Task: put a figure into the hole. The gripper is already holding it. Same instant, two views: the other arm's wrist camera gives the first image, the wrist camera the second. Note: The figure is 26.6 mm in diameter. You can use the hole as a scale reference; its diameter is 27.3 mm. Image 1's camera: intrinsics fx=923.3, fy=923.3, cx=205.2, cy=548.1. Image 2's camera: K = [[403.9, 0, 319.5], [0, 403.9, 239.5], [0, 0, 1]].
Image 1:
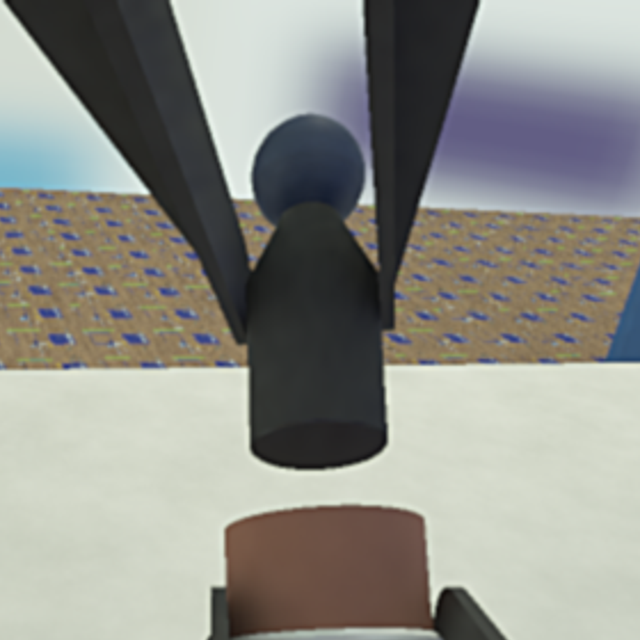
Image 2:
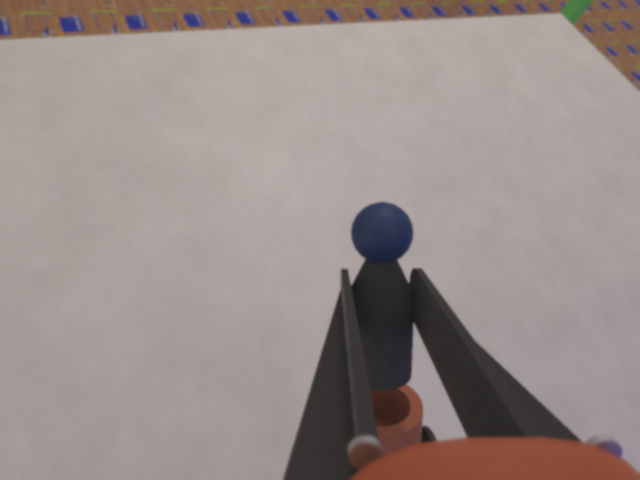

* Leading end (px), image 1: [318, 448]
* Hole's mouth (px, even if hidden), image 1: [323, 527]
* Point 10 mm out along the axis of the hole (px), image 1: [320, 475]
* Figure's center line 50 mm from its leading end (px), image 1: [309, 219]
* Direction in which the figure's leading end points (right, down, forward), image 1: [0.01, 0.97, -0.26]
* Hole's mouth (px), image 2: [378, 402]
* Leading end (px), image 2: [379, 372]
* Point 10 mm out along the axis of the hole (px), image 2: [379, 383]
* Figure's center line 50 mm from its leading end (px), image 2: [381, 258]
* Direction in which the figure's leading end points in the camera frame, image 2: [0.02, 0.97, 0.23]
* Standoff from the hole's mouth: 15 mm
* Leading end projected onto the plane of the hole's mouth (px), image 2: [378, 402]
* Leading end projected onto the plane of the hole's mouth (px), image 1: [322, 527]

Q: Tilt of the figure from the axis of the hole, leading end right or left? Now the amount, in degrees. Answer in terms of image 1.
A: Left, 0.7°

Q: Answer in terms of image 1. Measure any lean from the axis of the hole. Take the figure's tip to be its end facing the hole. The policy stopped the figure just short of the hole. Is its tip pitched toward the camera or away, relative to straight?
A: Its tip is pitched toward the camera.

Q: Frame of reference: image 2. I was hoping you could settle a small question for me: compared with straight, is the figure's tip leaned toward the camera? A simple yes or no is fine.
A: Yes

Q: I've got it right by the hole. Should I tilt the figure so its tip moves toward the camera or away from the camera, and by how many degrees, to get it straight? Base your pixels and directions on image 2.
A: Tip away from the camera, 4.8°
